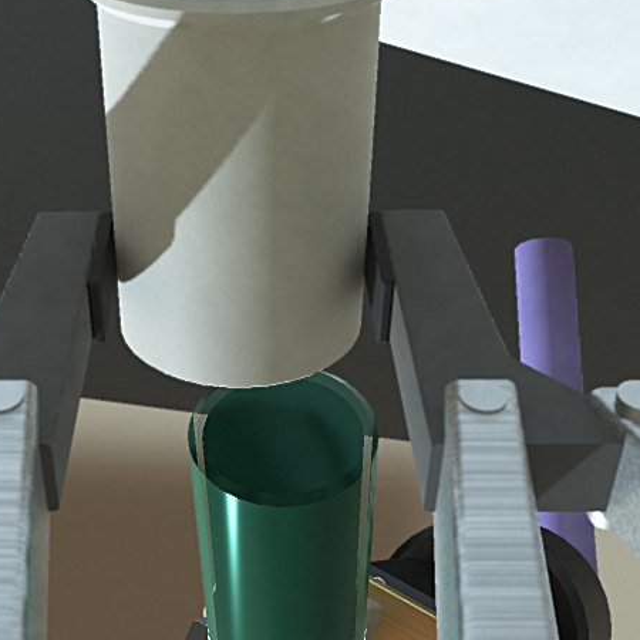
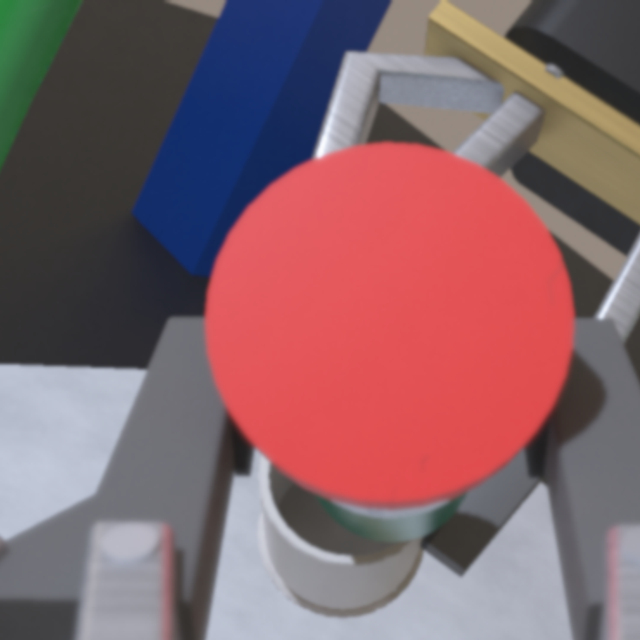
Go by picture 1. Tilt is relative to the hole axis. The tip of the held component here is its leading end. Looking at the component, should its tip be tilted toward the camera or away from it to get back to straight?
away
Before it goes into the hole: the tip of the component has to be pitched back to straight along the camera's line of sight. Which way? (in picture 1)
Away from the lens
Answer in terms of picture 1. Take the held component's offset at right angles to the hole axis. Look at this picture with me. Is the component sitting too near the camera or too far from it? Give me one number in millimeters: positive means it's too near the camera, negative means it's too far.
+1.9 mm
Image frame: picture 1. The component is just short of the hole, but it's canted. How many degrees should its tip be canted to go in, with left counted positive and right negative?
-1.8°
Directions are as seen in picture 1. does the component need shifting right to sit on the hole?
no
